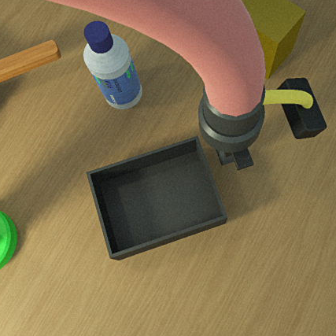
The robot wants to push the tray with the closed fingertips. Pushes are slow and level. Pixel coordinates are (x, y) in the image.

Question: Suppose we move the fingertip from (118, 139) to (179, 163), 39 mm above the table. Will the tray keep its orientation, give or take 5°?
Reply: No.
